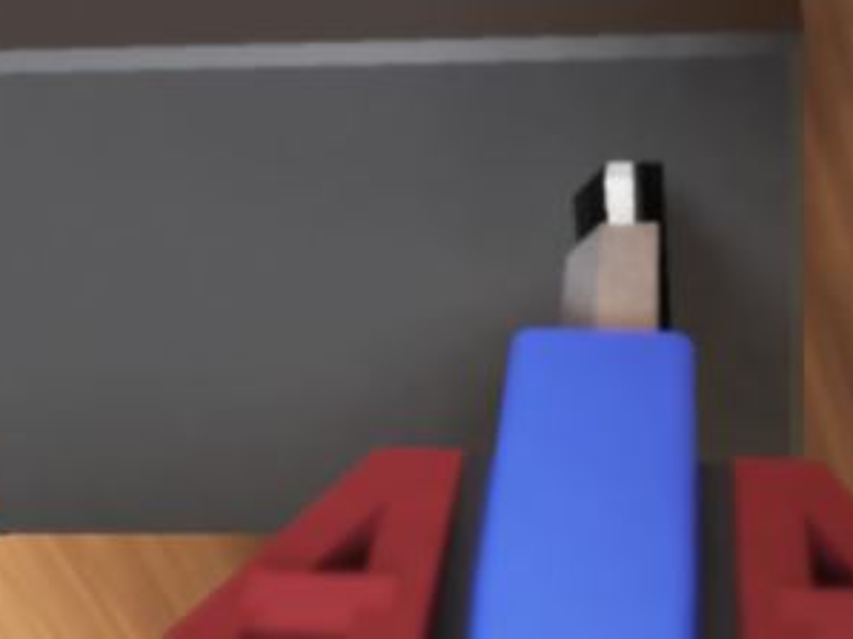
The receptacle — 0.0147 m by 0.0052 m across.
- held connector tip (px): (613, 330)
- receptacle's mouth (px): (623, 265)
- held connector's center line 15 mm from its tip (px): (598, 559)
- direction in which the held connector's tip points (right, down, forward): [0.05, -0.45, 0.89]
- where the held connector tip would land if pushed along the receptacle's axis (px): (619, 218)
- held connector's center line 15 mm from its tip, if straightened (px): (598, 569)
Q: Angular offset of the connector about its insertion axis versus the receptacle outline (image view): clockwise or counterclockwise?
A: clockwise
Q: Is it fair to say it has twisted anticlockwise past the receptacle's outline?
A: No
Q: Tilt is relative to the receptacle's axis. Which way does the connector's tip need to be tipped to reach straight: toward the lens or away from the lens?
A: Toward the lens, by 2.3°.
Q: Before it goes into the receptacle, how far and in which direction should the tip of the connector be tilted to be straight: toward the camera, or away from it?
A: 2.3° toward the camera
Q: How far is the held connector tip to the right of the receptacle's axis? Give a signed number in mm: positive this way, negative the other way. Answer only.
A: 0
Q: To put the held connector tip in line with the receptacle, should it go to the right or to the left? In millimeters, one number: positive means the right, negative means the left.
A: 0
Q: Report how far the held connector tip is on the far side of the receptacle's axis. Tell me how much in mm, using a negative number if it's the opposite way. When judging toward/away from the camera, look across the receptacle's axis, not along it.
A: -3
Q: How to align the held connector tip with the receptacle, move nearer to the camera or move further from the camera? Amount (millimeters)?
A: further, 3 mm
